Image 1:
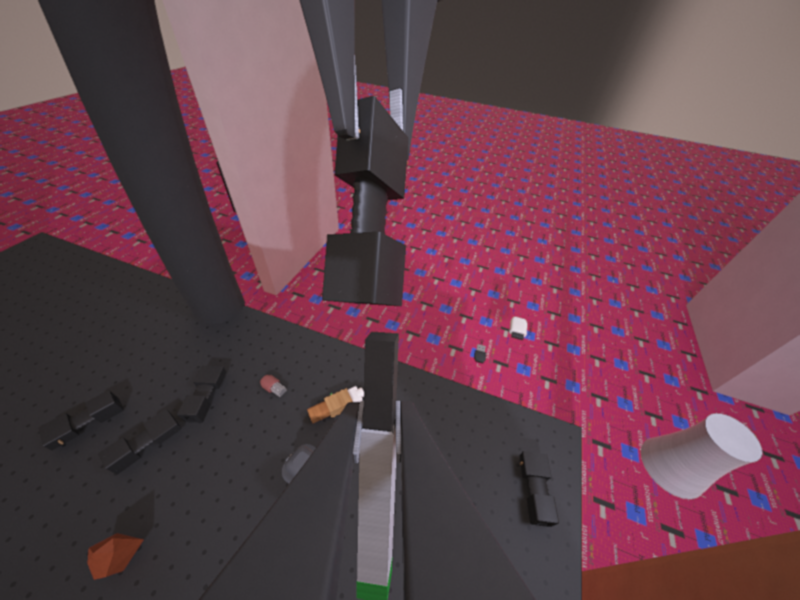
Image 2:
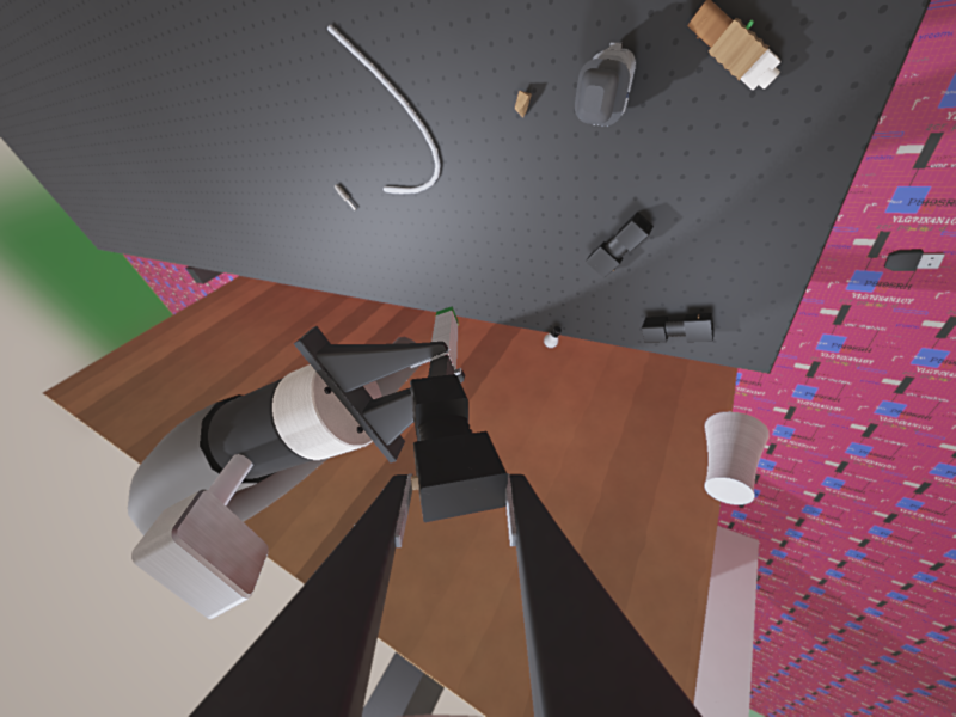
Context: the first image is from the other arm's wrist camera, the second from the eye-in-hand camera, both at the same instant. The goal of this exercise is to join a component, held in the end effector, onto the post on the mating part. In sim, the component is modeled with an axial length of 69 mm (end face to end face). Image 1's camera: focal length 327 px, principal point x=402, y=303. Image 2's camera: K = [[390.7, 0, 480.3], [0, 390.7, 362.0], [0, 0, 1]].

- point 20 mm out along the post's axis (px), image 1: x=384, y=283
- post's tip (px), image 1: x=382, y=336
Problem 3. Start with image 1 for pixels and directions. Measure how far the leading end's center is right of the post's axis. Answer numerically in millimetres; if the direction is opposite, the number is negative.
-7.5
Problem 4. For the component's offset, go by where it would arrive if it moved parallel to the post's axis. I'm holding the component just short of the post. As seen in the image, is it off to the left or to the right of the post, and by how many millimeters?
To the left, 7.5 mm
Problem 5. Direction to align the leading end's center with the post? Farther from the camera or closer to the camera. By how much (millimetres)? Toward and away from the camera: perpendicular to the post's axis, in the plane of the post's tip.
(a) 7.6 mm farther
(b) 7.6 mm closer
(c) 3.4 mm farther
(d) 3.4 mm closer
d
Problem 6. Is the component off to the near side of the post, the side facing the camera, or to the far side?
far
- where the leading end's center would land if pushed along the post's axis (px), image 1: x=362, y=333
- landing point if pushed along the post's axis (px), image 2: x=436, y=384
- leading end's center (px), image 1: x=363, y=303
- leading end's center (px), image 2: x=435, y=397
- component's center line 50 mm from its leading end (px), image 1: x=373, y=172
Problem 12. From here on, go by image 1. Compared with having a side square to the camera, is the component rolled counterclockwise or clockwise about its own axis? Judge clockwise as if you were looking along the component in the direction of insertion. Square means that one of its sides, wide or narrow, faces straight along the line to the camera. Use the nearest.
clockwise
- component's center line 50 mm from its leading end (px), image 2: x=454, y=461
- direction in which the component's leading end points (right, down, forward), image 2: [-0.25, -0.40, 0.88]
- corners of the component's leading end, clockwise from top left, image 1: x=319, y=300, x=374, y=303, x=403, y=306, x=355, y=303
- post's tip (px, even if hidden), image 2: x=439, y=398
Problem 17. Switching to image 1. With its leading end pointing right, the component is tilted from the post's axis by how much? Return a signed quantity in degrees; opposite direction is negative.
-3
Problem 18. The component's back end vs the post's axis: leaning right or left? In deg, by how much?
right, 3°
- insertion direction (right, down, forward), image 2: [-0.04, -0.47, 0.88]
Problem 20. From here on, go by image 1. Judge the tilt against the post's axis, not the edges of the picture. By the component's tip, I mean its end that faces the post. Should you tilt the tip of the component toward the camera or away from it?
away
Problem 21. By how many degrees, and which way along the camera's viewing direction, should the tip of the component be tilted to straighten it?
13° away from the camera
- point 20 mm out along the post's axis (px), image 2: x=436, y=421
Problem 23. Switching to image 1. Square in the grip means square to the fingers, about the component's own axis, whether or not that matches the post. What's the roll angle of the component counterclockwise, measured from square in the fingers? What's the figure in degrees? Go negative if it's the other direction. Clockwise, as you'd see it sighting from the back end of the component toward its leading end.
1
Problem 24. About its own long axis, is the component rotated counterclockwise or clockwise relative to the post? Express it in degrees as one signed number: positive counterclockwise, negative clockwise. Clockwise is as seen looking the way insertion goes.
-19
